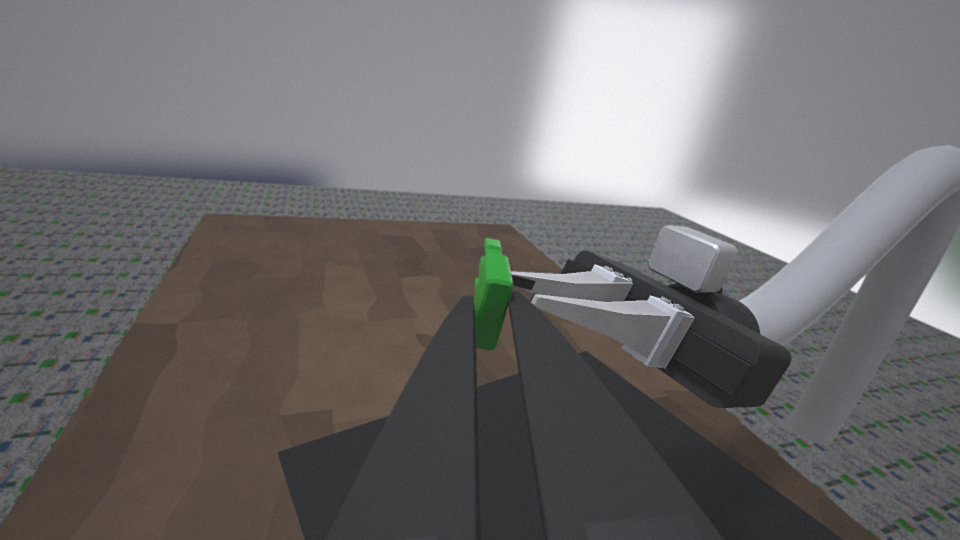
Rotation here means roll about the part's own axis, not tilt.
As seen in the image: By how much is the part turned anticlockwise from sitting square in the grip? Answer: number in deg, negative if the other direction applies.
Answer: -18
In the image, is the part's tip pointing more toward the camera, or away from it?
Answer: away
